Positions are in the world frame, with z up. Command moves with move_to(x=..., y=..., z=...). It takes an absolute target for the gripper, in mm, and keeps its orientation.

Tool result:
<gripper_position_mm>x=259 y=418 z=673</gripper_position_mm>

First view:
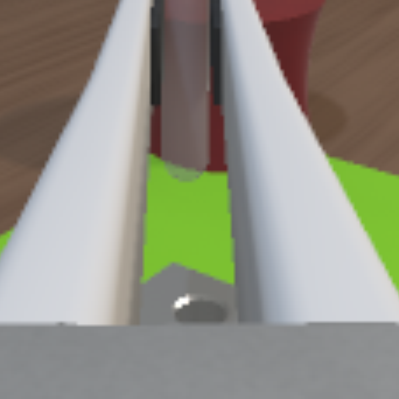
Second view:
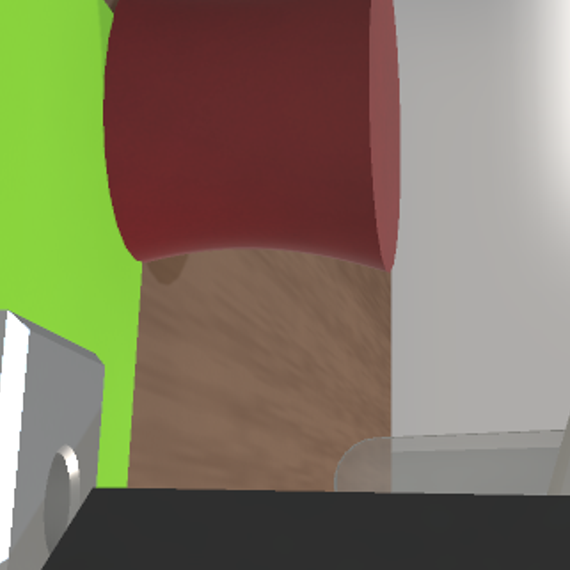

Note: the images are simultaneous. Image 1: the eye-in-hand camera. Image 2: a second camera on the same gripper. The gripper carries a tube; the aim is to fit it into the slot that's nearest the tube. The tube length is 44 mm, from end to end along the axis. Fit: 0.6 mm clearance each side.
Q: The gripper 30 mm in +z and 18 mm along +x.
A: move_to(x=277, y=418, z=703)
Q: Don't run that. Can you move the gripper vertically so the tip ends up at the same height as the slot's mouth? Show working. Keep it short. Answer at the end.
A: Now at x=259 y=418 z=673
Move by x=0 y=0 z=-26
x: 259 + 0 = 259
y: 418 + 0 = 418
z: 673 - 26 = 647
Final answer: move_to(x=259, y=418, z=647)
